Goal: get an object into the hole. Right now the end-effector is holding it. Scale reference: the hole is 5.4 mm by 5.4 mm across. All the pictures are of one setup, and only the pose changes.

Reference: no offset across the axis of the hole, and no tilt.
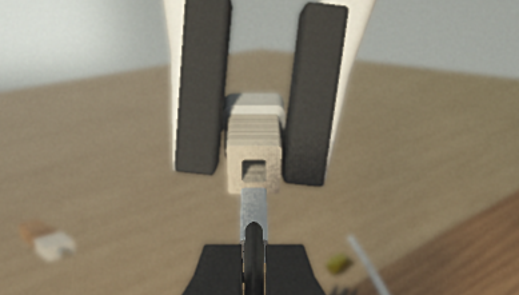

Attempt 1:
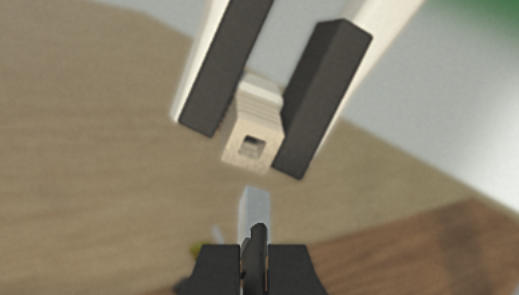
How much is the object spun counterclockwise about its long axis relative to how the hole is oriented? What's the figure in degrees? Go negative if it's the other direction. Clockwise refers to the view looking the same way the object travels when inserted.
+2

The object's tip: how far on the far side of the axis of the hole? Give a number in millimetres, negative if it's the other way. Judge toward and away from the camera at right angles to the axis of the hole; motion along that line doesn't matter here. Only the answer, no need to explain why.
-1.5

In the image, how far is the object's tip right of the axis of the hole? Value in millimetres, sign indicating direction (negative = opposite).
-0.9

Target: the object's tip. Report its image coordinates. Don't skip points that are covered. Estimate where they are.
(253, 198)

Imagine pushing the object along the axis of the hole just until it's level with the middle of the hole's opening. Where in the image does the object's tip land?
(247, 142)

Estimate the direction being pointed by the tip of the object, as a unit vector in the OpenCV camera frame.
[0.00, -0.64, 0.77]

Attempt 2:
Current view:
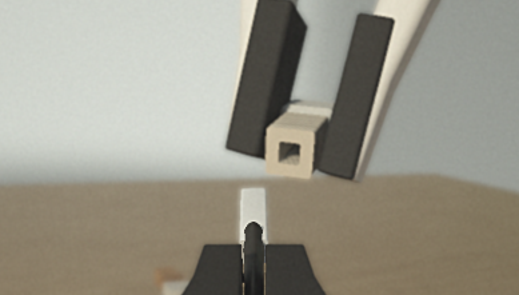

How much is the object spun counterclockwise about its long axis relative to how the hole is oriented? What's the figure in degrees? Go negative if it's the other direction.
+1

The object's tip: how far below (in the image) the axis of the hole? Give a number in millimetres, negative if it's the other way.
+1.2

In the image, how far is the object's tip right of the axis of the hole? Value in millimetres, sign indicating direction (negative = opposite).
0.0

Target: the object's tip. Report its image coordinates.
(253, 198)

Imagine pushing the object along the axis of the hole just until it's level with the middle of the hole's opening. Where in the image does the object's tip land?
(288, 158)

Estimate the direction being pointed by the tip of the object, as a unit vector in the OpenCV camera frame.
[0.00, -0.64, 0.77]

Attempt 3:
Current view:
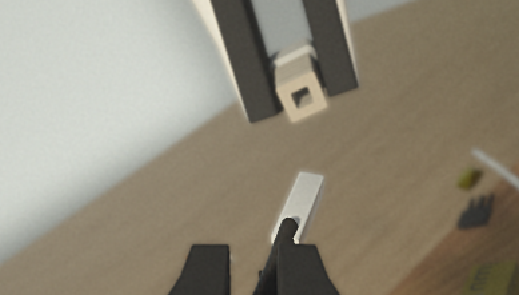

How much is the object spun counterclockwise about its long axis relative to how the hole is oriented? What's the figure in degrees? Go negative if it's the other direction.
-26

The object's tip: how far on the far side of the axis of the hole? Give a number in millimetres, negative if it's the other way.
-9.3

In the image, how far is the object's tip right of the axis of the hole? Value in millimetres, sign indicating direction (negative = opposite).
-0.8

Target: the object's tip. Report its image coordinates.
(311, 182)

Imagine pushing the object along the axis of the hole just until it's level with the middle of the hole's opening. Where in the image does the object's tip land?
(294, 66)

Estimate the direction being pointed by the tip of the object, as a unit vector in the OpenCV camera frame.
[0.32, -0.73, 0.61]

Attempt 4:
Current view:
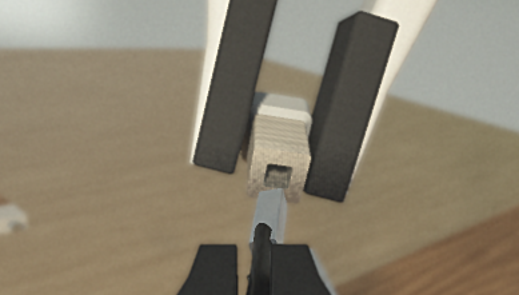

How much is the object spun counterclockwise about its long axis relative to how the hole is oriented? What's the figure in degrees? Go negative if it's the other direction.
+23

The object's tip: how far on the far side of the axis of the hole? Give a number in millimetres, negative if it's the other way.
+2.4

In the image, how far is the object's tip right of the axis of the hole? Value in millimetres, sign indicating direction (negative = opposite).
-1.2

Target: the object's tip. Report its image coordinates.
(273, 200)

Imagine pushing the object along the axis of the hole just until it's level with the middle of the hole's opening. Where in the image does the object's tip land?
(272, 187)

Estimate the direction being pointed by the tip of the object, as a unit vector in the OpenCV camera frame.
[0.11, -0.63, 0.77]

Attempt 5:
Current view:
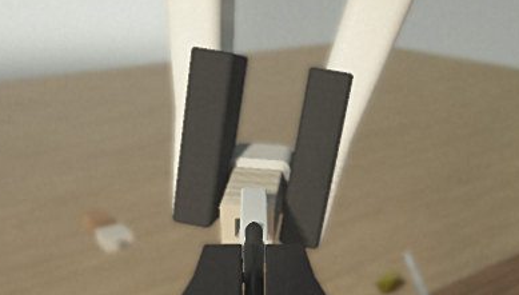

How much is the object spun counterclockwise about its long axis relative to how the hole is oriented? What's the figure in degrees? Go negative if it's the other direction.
0

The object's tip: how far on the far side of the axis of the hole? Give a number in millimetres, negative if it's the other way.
-10.1

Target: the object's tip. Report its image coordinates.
(253, 198)

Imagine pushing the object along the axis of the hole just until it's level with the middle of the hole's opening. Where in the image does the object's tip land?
(256, 190)

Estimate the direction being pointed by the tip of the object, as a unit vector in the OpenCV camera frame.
[0.00, -0.64, 0.77]

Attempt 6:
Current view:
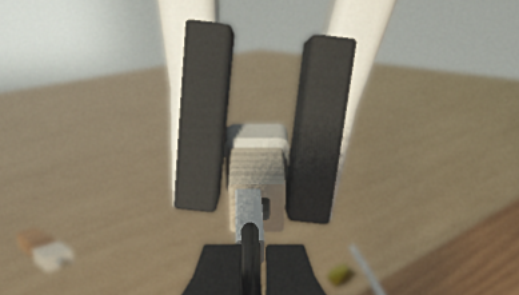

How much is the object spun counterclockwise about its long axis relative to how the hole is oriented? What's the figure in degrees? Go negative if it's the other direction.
0

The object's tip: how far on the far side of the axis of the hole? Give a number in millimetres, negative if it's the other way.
-3.1

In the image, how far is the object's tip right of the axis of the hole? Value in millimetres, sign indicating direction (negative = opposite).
-1.8

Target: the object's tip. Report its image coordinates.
(248, 199)

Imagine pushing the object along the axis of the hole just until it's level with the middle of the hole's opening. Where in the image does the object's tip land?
(248, 195)

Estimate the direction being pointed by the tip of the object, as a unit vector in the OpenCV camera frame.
[-0.03, -0.63, 0.77]

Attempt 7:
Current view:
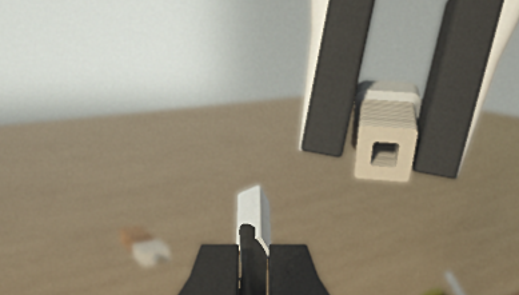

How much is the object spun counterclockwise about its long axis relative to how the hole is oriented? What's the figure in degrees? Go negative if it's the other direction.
+26

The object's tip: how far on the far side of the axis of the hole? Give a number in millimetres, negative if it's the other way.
+8.6

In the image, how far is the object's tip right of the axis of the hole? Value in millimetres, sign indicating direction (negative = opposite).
-24.4

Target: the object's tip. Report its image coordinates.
(253, 198)

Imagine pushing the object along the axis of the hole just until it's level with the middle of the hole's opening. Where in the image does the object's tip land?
(263, 172)

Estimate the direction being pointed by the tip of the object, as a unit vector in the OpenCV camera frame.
[0.00, -0.64, 0.77]
